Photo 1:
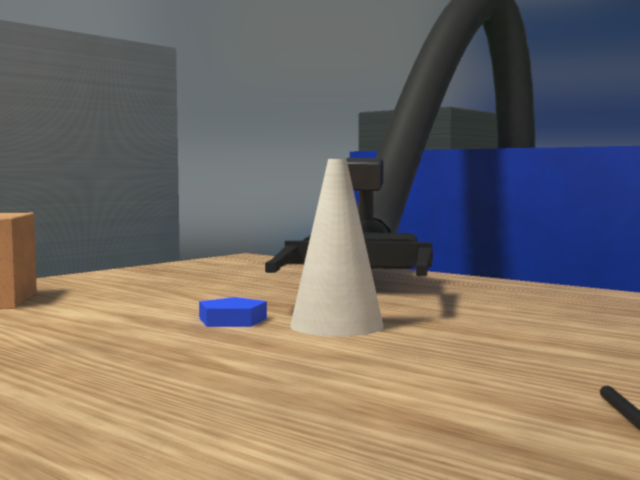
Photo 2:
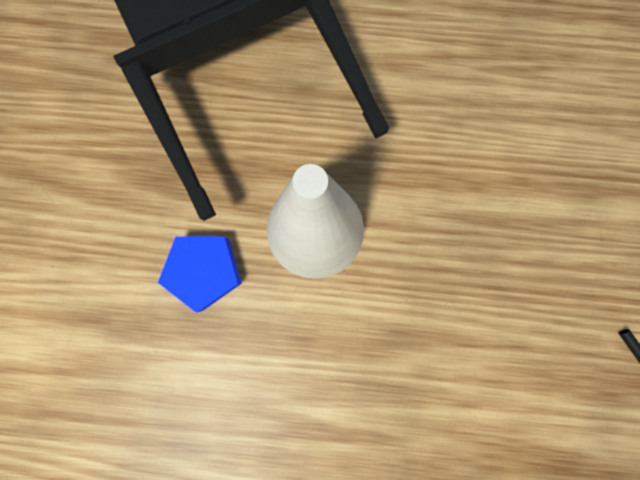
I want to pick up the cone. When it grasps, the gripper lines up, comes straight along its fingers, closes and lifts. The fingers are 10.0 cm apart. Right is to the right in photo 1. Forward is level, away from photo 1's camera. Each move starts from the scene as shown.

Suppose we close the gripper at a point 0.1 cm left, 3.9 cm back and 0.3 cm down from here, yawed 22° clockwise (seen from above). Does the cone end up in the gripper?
Yes.

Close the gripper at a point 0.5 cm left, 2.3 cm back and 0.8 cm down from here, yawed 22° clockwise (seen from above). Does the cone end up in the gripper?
Yes.

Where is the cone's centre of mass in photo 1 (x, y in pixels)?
(337, 276)

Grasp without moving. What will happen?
The fingers miss it, and close on air.

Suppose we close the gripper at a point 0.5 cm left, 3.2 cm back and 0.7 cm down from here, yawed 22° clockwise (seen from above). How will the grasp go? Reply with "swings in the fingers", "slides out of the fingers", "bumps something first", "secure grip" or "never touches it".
secure grip

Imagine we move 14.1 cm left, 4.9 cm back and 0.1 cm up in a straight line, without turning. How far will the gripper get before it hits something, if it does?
About 3.6 cm

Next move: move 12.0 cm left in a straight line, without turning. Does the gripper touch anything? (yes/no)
yes

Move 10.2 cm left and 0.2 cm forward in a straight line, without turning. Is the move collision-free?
No
